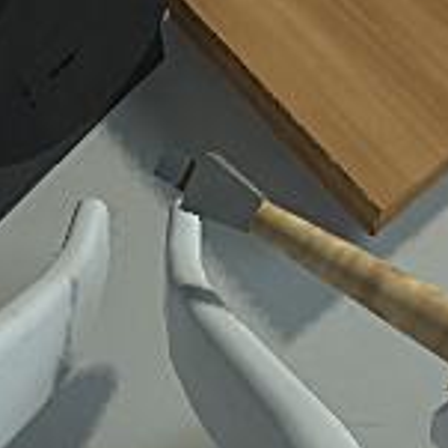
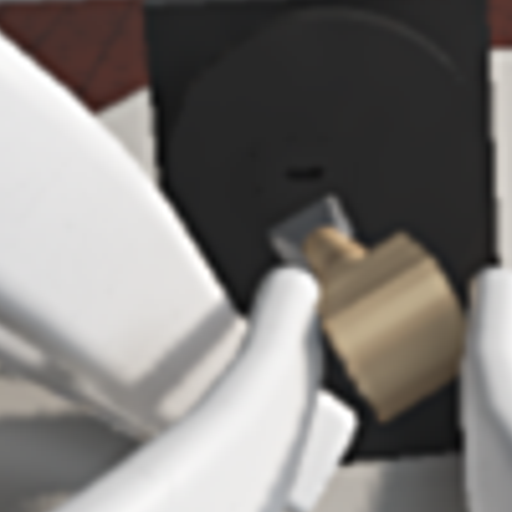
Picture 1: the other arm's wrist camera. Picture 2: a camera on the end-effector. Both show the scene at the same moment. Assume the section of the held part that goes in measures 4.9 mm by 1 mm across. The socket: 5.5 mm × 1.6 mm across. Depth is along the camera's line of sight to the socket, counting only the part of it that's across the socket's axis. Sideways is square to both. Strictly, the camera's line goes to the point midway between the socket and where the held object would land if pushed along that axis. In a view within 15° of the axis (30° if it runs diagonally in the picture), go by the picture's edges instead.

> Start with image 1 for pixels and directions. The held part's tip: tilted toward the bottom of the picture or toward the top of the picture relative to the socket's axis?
down
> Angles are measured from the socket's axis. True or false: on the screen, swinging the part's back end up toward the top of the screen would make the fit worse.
True
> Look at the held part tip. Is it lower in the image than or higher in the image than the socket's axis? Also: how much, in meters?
0.001 m lower
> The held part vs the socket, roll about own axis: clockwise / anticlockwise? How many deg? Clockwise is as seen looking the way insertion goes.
Hard to tell from this view: probably between 11 degrees anticlockwise and 48 degrees anticlockwise. I'd look again from closer, or from another side.
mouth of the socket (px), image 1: (62, 65)
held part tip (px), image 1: (161, 159)
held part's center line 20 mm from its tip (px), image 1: (277, 227)
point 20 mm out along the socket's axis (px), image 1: (157, 143)
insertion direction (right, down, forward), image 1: [-0.75, -0.57, 0.33]
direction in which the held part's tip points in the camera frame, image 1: [-0.83, -0.43, 0.35]
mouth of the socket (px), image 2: (304, 174)
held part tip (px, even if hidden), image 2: (300, 221)
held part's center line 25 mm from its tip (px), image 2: (335, 260)
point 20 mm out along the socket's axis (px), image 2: (310, 212)
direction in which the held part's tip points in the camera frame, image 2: [-0.30, -0.08, 0.95]
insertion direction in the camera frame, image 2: [-0.18, -0.17, 0.97]
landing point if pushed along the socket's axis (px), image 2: (295, 179)
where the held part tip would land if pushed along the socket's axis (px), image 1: (56, 73)
